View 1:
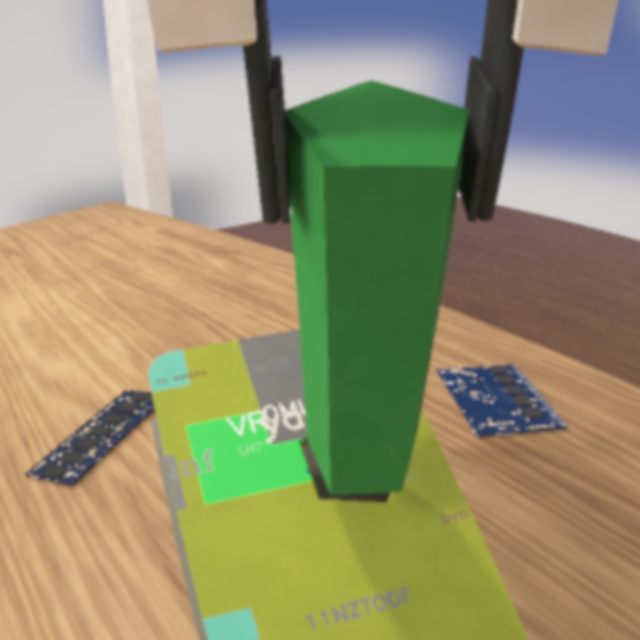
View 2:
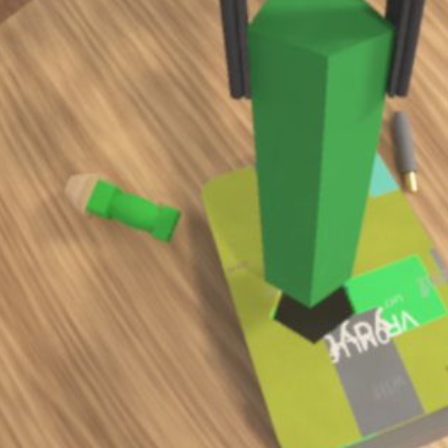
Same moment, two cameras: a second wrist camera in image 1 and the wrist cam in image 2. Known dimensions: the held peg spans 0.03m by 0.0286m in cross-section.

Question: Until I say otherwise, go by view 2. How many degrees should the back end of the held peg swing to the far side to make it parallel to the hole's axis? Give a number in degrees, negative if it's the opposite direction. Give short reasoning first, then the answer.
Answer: If it were straight, the held peg would be seen about 30° from end-on
It's seen about 32° from end-on
Its back end leans 32 - 30 = 2° to the far side, so its tip points to the near side
Answer: -2
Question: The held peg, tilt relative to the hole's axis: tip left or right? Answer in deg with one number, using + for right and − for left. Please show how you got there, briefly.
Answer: Tip at (307, 267)
50 mm back along its center line: (313, 168)
If it were straight, that would be at (290, 174)
The difference has a component of 23.4 px right
At about 3.73 px/mm, that's 23.4 / 3.73 = 6.3 mm
Its back end leans asin(6.3 / 50) = 7° that way, so its tip points left
Answer: -7
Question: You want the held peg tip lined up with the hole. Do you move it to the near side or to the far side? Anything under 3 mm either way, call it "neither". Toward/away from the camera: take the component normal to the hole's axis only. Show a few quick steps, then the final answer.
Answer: View 2: tip at (307, 267), hole at (312, 302)
View 1: tip at (363, 450), hole at (353, 459)
Let g be the gap along the axis, d the offset away from view 2's camera, and s the offset to the right in view 2
s ≈ 0.3 mm
In view 2 it looks 12.1 mm out along the axis: 0.45 g + 0.9 d = 12.1
In view 1 it looks 3.1 mm out along the axis: 0.55 g - 0.78 d - 0.3 s = 3.1
Solving: g = 14.5 mm, d = 6.2 mm
Answer: near side
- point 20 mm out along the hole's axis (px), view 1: (364, 419)
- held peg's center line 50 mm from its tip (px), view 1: (371, 322)
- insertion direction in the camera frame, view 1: [-0.08, 0.55, 0.83]
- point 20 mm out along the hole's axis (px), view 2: (307, 275)
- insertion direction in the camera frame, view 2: [0.17, 0.49, 0.86]
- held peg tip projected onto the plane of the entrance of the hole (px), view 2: (310, 287)
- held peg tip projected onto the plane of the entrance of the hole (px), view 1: (355, 478)
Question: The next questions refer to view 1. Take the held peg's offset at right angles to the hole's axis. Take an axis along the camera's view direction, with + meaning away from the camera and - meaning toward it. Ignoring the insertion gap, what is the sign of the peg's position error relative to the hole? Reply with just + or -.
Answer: -
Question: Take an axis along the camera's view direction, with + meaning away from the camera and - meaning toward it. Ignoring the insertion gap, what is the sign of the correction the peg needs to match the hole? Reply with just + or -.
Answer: +
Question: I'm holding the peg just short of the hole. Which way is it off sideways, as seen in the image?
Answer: Right.
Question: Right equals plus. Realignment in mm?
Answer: -2.0 mm
